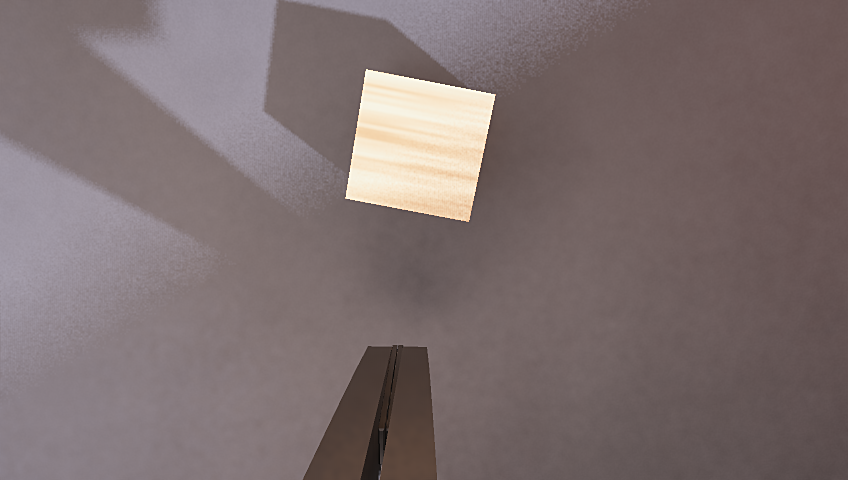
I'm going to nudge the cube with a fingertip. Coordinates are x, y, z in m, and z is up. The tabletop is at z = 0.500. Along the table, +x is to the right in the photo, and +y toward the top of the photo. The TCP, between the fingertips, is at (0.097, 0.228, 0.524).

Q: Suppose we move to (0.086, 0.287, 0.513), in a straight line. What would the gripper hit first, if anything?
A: The cube

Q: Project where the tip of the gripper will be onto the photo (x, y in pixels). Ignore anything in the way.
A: (360, 153)

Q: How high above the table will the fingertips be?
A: 0.013 m

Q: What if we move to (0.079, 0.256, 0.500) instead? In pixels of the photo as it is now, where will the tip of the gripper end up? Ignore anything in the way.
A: (345, 247)

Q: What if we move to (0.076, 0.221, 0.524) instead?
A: (326, 380)
